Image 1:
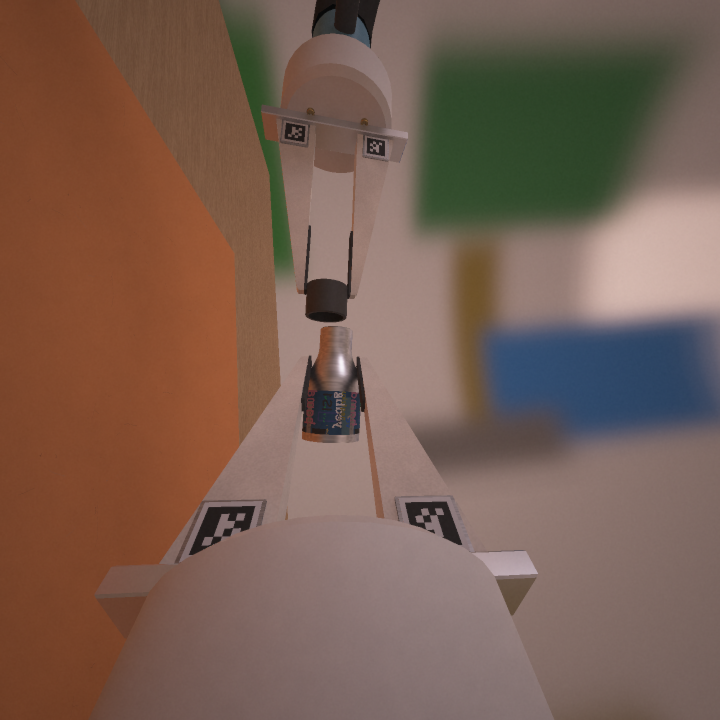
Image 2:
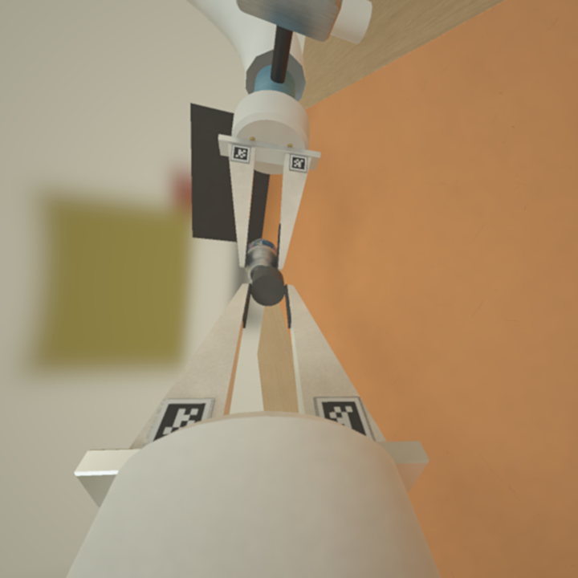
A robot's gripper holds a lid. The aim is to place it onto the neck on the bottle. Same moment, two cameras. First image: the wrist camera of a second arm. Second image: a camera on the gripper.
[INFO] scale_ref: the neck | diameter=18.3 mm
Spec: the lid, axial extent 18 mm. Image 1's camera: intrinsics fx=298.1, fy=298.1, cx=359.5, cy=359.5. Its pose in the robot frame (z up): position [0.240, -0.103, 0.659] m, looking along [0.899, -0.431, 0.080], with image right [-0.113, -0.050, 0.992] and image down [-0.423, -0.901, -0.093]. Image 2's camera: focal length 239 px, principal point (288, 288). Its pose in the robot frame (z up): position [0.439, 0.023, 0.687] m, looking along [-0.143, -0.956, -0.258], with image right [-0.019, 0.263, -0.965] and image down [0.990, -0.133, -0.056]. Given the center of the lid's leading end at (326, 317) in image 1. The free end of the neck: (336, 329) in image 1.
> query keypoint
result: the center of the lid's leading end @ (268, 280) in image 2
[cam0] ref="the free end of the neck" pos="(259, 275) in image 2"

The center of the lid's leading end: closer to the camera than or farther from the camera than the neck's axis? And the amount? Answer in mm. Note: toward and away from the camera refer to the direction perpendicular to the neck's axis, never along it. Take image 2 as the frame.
Farther, 1 mm
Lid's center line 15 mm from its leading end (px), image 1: (327, 292)
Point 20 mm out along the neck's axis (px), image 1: (338, 296)
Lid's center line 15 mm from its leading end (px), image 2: (268, 289)
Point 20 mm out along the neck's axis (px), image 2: (258, 285)
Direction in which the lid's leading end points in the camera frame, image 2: [-0.08, -0.42, 0.90]
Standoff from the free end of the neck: 7 mm
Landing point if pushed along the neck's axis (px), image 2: (268, 277)
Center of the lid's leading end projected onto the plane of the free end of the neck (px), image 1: (325, 329)
